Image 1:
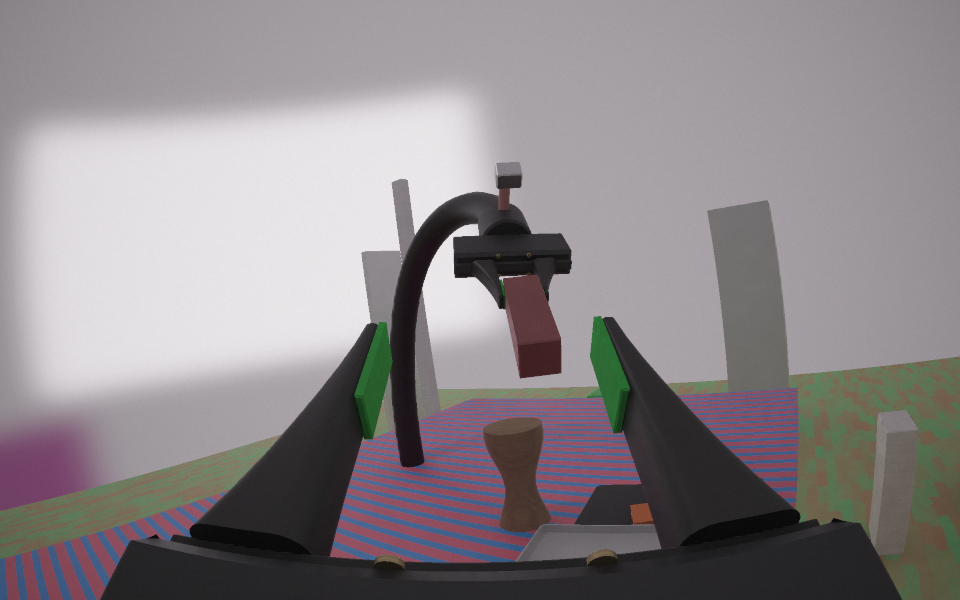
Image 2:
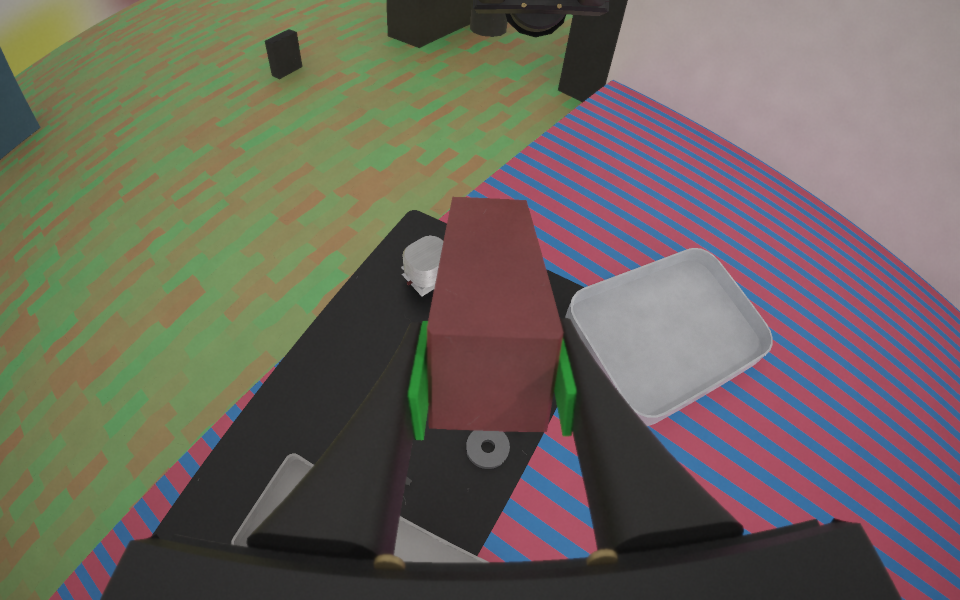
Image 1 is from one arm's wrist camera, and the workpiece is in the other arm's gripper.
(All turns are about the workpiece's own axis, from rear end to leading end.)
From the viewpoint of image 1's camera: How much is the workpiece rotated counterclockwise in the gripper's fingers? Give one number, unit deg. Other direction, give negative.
+4
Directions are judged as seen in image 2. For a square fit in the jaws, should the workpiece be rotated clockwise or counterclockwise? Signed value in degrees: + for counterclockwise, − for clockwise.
+4
